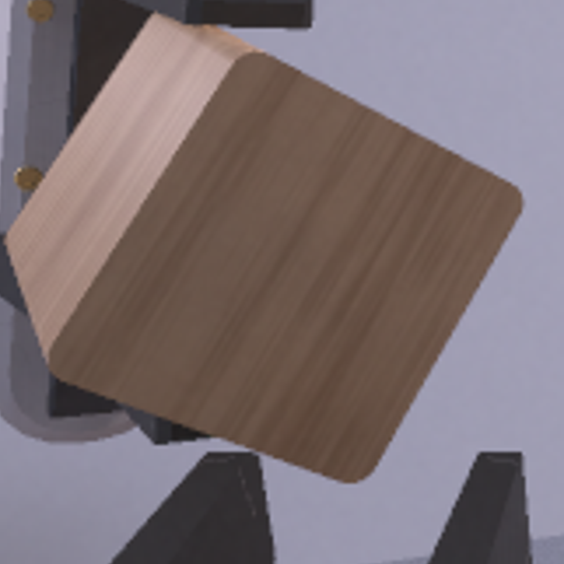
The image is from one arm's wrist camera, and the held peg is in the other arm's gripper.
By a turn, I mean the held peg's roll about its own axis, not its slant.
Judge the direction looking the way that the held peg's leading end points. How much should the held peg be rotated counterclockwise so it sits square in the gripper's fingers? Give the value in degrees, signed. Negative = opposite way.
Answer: -28
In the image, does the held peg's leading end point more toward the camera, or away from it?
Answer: toward
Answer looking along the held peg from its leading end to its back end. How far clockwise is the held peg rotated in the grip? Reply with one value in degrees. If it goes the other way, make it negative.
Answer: 28
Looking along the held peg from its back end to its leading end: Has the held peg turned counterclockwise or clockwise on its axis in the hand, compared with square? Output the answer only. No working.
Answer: counterclockwise
